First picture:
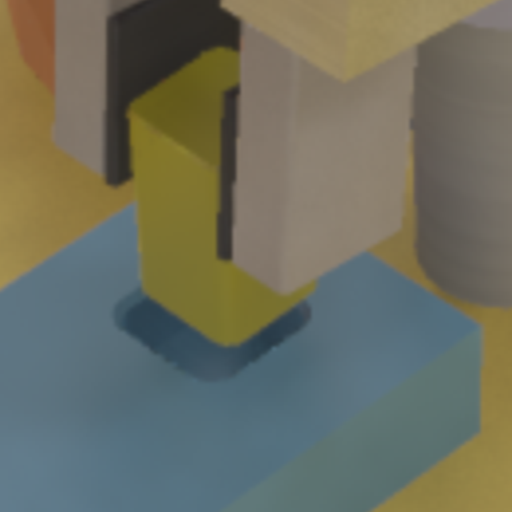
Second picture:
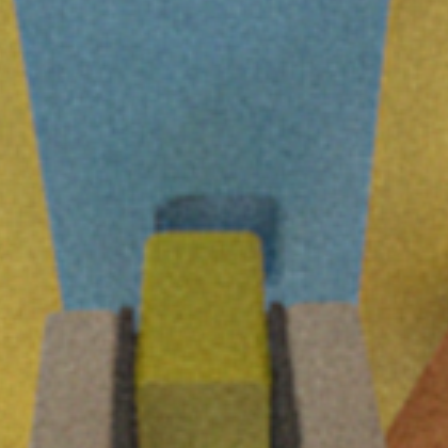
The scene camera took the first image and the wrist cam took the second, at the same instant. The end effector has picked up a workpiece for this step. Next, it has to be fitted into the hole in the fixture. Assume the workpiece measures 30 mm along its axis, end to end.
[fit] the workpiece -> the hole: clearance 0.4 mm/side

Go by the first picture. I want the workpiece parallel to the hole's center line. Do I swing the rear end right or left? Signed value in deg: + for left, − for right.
0
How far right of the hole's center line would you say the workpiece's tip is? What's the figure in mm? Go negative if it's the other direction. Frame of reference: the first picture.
2.5
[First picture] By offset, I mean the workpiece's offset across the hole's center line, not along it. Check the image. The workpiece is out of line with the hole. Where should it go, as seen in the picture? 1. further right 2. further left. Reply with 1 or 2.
2
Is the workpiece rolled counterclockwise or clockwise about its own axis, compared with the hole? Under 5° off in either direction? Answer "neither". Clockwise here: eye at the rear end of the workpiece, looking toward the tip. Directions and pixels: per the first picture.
neither
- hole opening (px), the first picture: (212, 313)
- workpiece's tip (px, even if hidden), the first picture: (229, 286)
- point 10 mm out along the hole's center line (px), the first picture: (208, 254)
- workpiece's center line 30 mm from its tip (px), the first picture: (220, 108)
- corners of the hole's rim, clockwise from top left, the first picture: (110, 314), (213, 246), (312, 312), (210, 382)
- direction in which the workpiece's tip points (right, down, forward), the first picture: [-0.02, 0.61, 0.79]
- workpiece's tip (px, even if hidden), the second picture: (203, 274)
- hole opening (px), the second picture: (220, 245)
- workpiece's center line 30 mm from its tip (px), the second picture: (203, 426)
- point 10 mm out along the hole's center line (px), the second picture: (223, 288)
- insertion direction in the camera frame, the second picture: [-0.02, -0.60, 0.80]
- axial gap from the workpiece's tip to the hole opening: 6.0 mm
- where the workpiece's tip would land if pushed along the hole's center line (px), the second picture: (202, 249)
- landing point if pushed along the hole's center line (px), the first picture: (231, 321)
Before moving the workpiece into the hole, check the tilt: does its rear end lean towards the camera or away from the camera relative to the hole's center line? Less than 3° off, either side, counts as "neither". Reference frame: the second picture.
neither
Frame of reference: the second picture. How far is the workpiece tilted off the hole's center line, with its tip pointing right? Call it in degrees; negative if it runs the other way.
1
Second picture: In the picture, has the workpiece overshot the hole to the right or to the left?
It has overshot to the left.
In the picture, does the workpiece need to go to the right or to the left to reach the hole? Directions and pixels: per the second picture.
It needs to go to the right.
